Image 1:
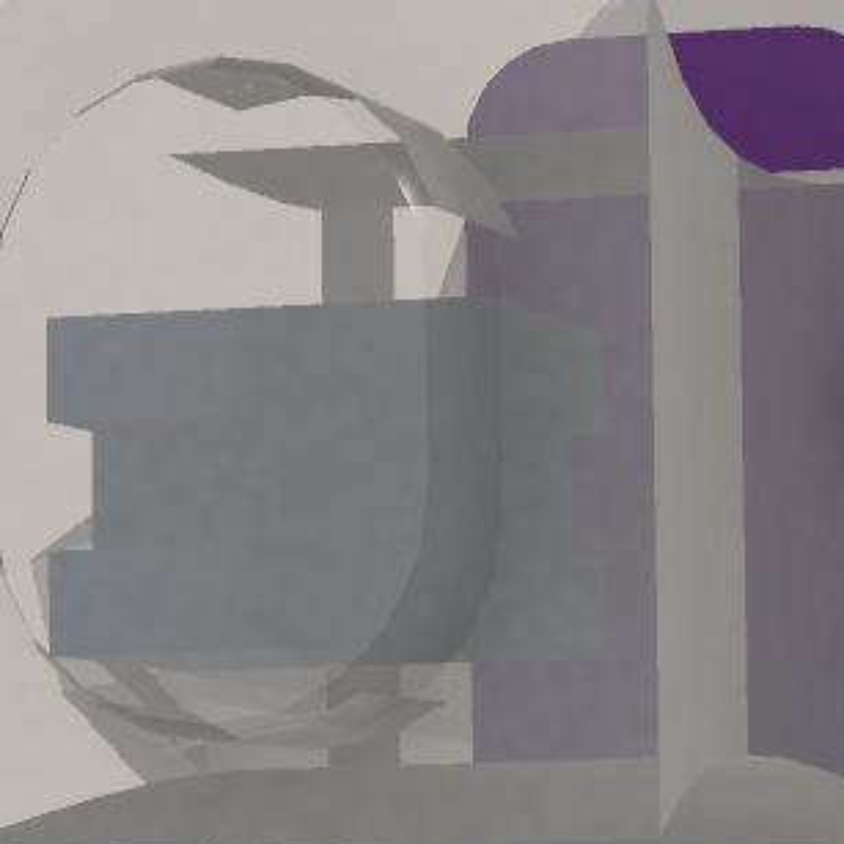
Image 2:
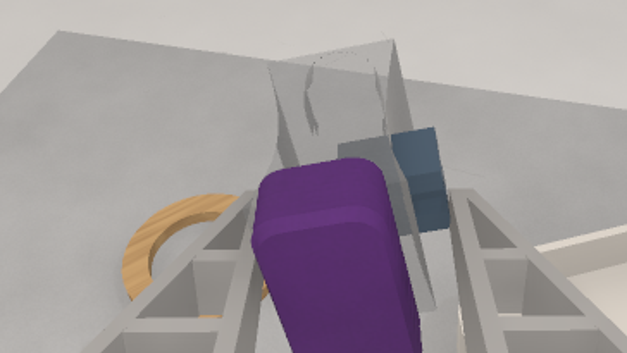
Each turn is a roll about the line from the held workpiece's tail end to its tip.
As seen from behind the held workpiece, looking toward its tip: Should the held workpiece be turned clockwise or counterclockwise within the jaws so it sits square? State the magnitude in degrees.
clockwise, 12 degrees
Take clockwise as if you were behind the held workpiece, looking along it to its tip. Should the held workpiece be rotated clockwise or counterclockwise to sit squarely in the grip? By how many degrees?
clockwise, 12 degrees
